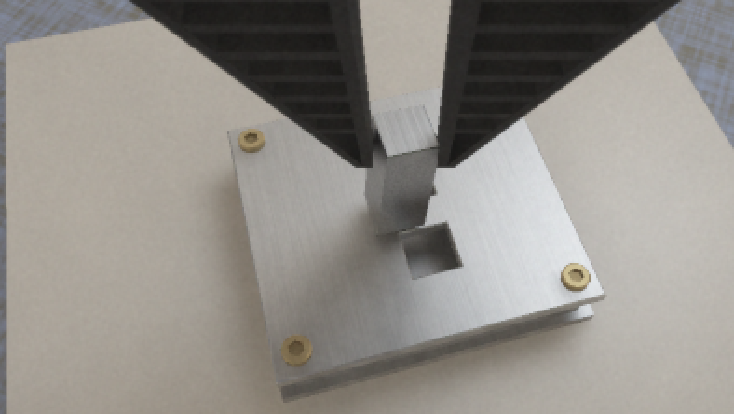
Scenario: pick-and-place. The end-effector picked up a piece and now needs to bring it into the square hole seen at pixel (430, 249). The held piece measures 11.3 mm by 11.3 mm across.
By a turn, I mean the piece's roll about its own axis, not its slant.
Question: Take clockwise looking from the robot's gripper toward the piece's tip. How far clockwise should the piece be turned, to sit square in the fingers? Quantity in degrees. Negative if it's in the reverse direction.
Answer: 17
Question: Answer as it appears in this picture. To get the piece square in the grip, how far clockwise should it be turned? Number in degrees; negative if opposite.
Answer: 17
